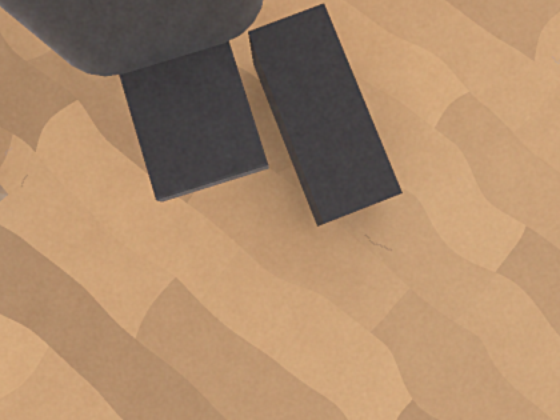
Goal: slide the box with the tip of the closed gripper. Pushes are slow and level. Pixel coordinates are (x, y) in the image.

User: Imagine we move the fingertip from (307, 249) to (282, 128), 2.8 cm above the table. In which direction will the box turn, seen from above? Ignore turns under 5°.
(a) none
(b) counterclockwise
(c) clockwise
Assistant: a
